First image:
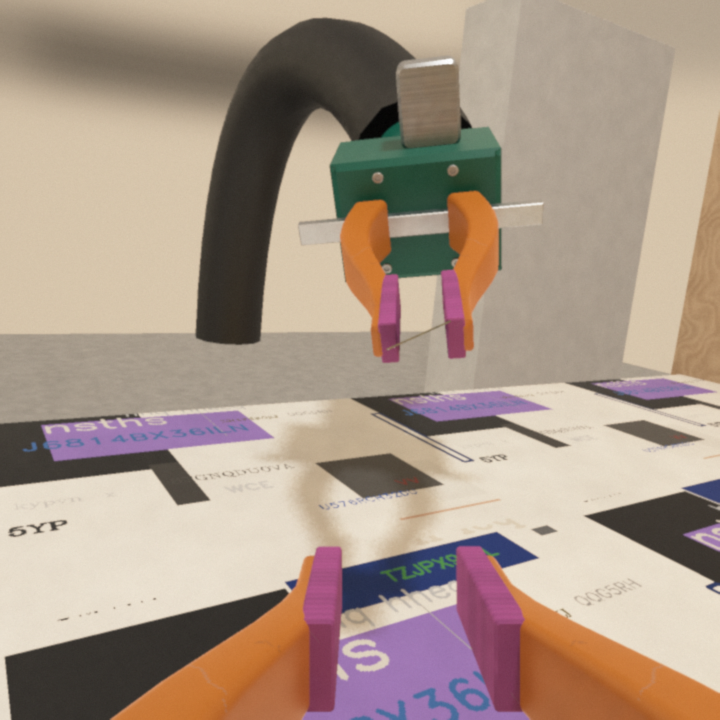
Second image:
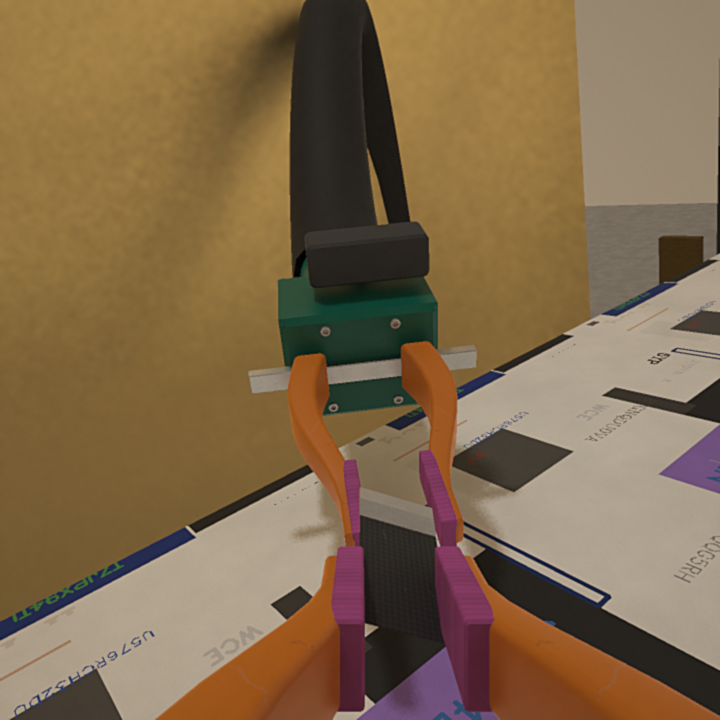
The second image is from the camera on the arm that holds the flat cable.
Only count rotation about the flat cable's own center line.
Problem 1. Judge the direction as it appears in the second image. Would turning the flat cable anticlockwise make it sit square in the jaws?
Yes
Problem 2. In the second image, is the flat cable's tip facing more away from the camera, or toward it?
Away
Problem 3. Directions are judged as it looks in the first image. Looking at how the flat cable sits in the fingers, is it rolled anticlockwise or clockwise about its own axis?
Anticlockwise
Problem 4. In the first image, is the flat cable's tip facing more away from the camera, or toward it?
Toward
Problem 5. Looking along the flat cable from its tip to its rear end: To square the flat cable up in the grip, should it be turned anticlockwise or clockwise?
Clockwise
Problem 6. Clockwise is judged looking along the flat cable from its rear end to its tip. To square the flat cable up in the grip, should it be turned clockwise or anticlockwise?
Anticlockwise
